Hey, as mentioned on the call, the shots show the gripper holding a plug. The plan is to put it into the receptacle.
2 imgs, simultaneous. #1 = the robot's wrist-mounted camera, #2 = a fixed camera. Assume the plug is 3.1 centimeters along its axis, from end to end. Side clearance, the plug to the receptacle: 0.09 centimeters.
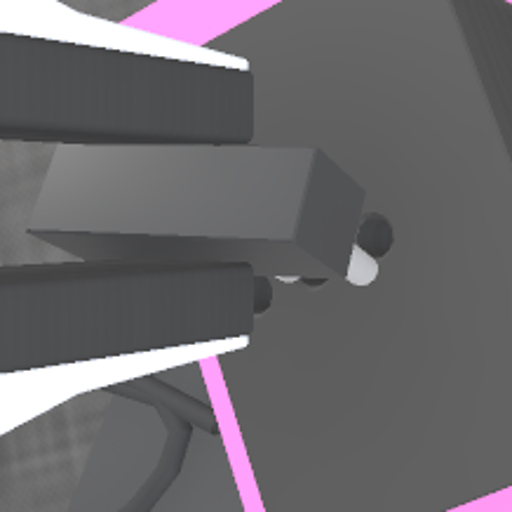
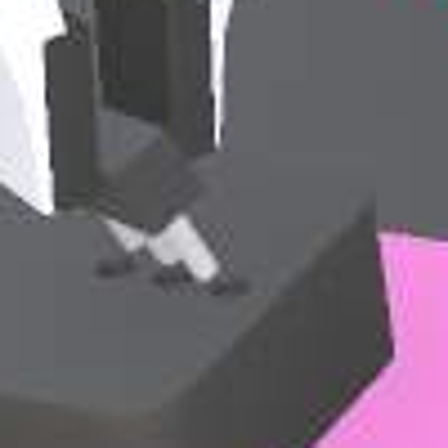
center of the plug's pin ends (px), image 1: (291, 267)
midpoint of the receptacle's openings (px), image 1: (311, 266)
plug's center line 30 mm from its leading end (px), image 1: (176, 192)
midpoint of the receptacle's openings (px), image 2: (172, 276)
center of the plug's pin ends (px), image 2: (171, 256)
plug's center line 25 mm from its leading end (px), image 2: (102, 157)
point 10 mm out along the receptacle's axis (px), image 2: (164, 229)
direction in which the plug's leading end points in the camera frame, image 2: [0.38, 0.73, 0.57]
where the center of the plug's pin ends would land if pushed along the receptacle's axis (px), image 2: (174, 277)
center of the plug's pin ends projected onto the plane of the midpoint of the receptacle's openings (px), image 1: (309, 267)

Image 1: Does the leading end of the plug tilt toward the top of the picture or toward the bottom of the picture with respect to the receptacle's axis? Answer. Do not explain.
down

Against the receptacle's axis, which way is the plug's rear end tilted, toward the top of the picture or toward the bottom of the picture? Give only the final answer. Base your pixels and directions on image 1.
up

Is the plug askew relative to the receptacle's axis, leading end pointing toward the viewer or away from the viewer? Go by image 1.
away

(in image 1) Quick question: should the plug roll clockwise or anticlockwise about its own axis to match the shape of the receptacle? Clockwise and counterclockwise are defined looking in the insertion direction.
anticlockwise

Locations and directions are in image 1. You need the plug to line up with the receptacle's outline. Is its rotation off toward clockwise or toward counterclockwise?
It's off toward clockwise.
